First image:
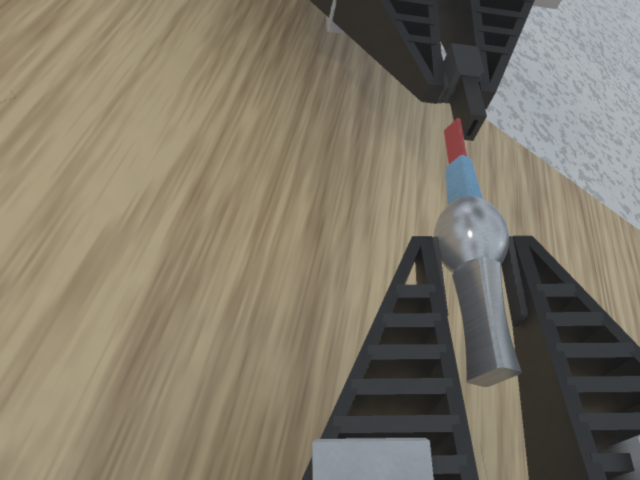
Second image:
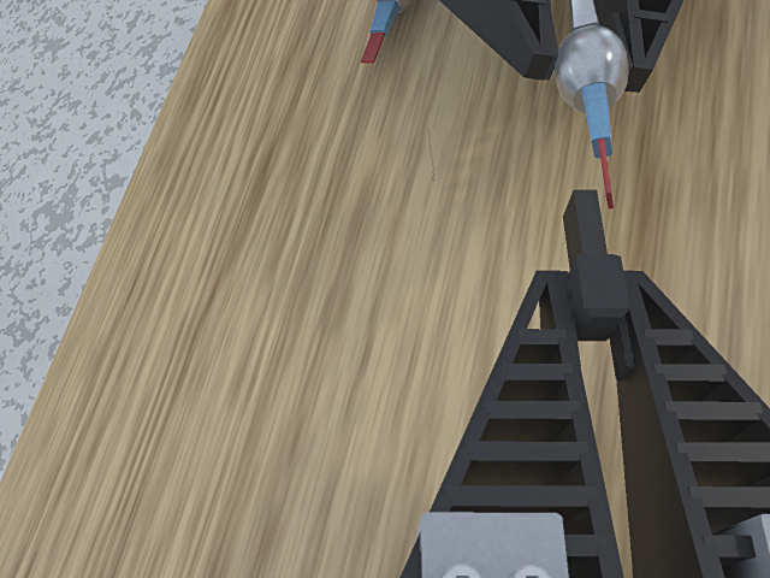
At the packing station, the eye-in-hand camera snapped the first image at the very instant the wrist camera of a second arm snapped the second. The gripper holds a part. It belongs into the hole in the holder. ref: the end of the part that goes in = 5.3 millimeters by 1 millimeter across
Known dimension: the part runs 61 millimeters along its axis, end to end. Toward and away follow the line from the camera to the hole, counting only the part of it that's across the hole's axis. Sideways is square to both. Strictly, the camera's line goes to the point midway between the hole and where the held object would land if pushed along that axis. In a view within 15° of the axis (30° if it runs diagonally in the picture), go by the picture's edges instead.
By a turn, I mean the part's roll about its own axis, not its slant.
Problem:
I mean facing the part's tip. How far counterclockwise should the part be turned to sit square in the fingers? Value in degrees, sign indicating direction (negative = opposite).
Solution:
-29.9
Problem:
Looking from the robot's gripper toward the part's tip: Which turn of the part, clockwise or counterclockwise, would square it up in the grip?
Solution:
Counterclockwise
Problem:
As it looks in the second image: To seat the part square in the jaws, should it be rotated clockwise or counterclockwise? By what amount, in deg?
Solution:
Clockwise, 29.9°
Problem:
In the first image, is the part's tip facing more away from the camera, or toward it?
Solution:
Away
